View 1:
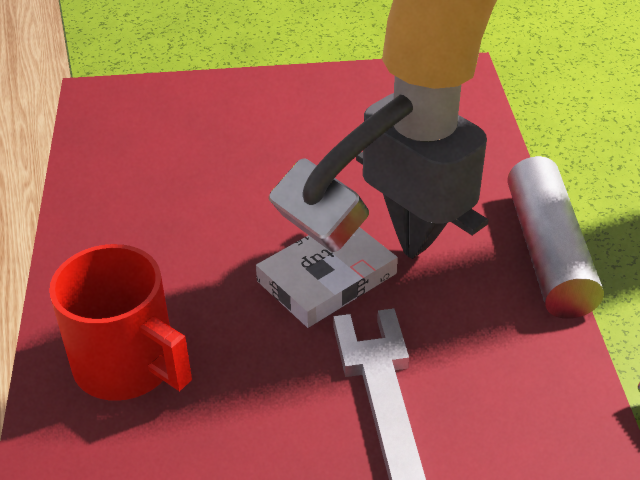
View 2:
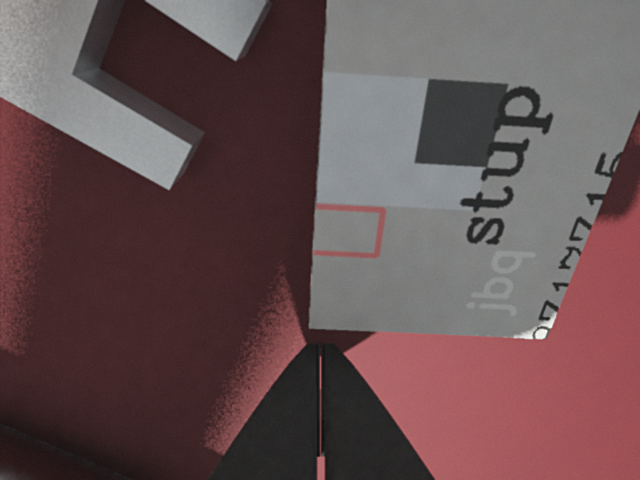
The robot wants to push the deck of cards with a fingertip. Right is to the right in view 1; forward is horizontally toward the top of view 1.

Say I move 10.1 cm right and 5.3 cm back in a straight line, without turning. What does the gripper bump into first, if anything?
The solid steel rod
